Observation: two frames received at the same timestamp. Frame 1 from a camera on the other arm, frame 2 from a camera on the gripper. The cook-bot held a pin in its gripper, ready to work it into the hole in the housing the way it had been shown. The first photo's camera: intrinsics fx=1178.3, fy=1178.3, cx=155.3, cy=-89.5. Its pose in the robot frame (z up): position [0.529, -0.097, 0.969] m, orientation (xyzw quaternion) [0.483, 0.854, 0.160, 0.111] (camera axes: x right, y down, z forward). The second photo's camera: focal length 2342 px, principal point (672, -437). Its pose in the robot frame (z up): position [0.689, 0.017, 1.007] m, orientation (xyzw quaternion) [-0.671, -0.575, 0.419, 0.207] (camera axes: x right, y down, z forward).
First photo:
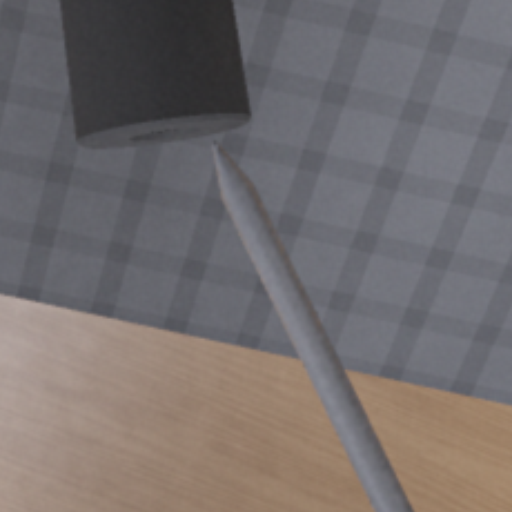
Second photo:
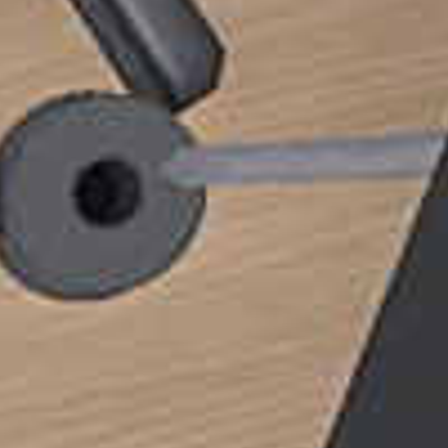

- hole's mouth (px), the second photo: (109, 192)
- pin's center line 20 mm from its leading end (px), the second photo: (294, 161)
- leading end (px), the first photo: (213, 142)
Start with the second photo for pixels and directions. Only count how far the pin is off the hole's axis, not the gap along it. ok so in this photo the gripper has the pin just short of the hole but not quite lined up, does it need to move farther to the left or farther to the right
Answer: farther to the left
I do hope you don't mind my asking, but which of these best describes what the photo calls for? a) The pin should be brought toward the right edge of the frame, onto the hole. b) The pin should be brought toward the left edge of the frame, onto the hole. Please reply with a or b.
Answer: b
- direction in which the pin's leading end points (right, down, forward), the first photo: [-0.44, -0.90, 0.06]
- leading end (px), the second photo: (160, 168)
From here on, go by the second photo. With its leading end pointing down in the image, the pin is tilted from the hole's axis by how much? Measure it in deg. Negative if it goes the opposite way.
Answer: 0
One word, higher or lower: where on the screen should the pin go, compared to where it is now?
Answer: lower
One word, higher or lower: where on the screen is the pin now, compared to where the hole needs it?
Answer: higher
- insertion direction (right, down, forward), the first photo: [-0.14, -0.95, 0.28]
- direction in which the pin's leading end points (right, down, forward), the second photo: [-0.63, 0.22, 0.75]
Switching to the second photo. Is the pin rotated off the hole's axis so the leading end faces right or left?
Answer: left
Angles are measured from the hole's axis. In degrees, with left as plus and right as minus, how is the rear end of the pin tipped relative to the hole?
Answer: -22°
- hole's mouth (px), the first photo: (164, 134)
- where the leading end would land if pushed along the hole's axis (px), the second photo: (159, 168)
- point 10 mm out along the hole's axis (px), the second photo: (118, 191)
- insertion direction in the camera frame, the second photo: [-0.29, 0.26, 0.92]
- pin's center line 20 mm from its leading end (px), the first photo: (322, 364)
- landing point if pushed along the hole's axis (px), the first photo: (211, 128)
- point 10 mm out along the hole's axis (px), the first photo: (182, 259)
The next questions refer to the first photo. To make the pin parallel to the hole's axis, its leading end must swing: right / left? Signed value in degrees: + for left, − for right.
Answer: -18
